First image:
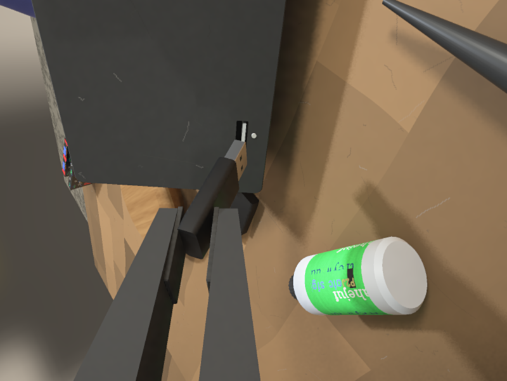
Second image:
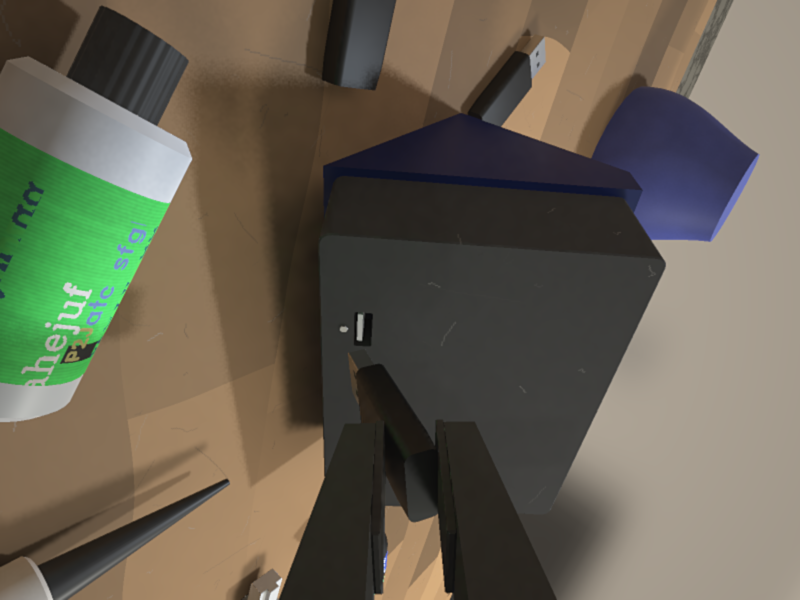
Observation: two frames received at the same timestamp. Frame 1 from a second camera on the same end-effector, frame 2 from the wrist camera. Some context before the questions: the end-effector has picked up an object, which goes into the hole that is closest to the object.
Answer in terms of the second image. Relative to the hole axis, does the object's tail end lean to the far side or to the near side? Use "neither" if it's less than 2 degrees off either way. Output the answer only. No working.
near side
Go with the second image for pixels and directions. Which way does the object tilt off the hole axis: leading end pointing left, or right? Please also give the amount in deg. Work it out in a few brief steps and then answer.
Leading end at (358, 370)
30 mm back along its center line: (397, 441)
If it were straight, that would be at (347, 475)
The difference has a component of 45.9 px right
At about 4.81 px/mm, that's 45.9 / 4.81 = 9.5 mm
Its tail end leans asin(9.5 / 30) = 18° that way, so its leading end points left
=> 18 degrees left
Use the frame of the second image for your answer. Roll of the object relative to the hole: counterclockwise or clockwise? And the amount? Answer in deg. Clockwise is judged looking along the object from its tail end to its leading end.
5 degrees counterclockwise
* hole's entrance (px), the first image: (241, 134)
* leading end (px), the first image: (241, 152)
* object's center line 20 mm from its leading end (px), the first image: (221, 189)
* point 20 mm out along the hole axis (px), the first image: (241, 157)
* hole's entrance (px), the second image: (362, 329)
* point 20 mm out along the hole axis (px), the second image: (357, 384)
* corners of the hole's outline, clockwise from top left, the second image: (354, 311), (373, 313), (371, 346), (353, 345)
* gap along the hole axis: 15.6 mm
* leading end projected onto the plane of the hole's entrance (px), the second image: (362, 329)
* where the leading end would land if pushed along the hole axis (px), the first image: (241, 134)
